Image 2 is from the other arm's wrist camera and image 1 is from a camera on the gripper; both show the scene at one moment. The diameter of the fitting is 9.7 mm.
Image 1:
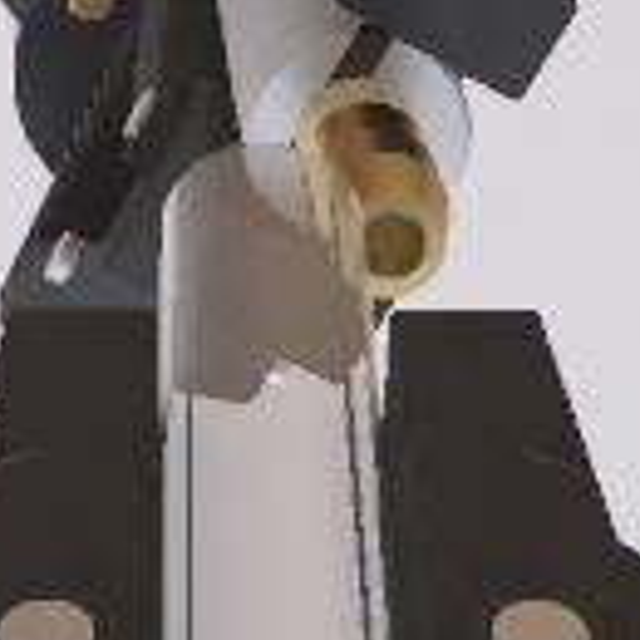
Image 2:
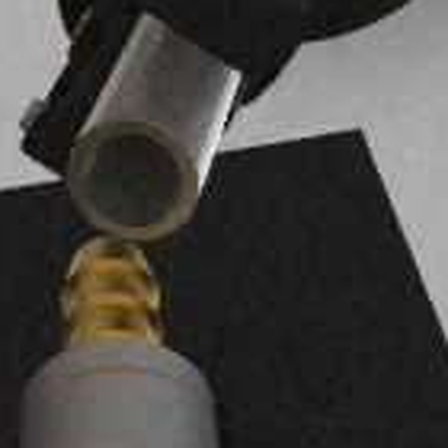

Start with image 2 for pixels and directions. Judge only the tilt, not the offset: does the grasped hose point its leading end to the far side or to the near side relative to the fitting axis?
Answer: Near side

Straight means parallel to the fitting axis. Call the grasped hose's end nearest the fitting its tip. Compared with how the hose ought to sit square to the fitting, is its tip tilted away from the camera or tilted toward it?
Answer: Toward it

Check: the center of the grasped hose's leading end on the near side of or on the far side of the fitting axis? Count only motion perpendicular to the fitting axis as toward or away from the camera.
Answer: Near side

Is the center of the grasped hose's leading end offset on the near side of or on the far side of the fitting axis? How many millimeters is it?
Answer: Near side, 9 mm

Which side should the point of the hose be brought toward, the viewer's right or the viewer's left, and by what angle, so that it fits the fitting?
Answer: The viewer's right, 13°

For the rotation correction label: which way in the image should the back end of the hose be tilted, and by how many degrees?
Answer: Left, 13°

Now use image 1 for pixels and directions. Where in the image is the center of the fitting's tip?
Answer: x=391, y=246

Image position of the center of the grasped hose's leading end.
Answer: x=262, y=224

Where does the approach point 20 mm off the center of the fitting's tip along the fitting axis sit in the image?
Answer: x=426, y=362

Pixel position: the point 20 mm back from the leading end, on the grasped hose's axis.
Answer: x=269, y=411

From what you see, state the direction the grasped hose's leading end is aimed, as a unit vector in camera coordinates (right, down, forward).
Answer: [-0.02, -0.63, 0.78]

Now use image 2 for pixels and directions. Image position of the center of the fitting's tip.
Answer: x=108, y=268

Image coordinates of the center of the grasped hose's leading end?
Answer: x=132, y=181

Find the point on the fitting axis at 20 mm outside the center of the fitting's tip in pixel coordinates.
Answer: x=103, y=166

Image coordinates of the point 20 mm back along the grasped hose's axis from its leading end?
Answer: x=166, y=102

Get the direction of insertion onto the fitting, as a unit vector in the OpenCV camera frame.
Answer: [0.02, 0.63, -0.78]

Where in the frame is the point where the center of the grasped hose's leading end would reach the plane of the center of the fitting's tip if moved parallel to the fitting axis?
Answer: x=133, y=191

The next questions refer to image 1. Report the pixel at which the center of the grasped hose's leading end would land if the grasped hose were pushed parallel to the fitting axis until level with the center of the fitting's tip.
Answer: x=260, y=214
